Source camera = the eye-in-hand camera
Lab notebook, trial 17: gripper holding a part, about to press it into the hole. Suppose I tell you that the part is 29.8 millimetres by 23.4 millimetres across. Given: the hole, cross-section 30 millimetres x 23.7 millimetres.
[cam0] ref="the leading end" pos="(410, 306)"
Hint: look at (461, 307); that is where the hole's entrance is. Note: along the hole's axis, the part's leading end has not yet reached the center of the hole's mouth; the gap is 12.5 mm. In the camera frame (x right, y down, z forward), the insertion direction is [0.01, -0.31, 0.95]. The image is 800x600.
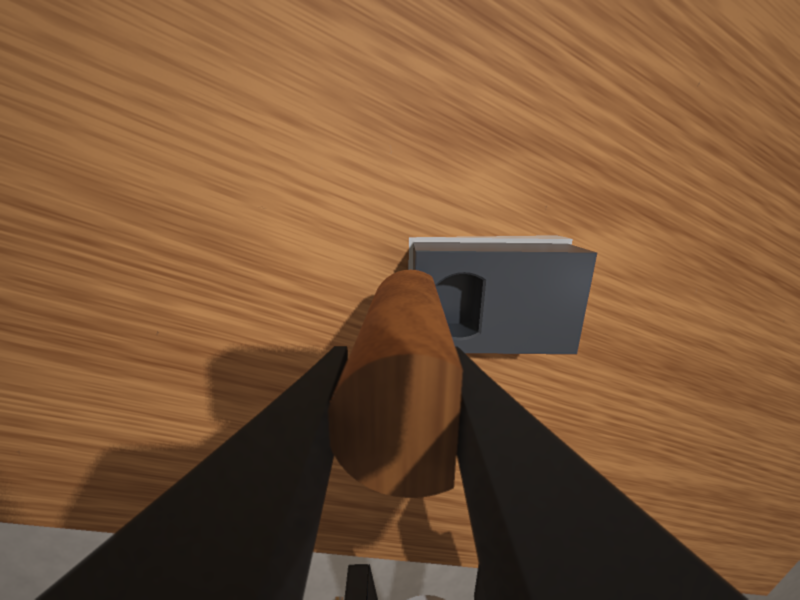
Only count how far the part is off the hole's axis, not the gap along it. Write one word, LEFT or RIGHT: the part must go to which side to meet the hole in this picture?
RIGHT
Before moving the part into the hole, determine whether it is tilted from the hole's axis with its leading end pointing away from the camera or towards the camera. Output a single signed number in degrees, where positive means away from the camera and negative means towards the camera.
3
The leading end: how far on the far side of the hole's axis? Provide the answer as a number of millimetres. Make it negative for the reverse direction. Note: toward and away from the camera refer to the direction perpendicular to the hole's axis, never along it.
-12.0
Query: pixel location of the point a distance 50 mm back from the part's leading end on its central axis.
(410, 363)
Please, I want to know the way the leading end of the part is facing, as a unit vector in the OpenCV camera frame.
[0.03, -0.27, 0.96]
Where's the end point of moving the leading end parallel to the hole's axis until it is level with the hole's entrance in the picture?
(409, 296)
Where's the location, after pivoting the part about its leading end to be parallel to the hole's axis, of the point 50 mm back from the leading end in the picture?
(414, 370)
